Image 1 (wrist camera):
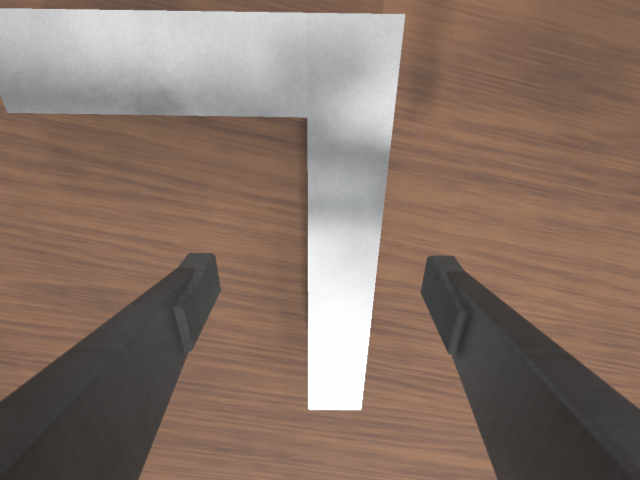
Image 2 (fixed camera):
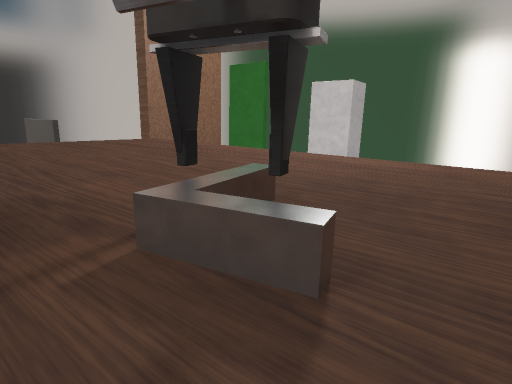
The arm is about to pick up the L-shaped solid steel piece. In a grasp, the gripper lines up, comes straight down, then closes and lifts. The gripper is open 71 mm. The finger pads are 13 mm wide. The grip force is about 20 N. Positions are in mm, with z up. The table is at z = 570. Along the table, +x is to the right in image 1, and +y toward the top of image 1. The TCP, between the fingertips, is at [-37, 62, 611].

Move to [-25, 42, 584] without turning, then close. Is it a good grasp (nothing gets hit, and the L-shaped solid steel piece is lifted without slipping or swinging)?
No.

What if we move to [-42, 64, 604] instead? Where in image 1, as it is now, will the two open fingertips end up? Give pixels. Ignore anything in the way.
[208, 258] and [403, 260]
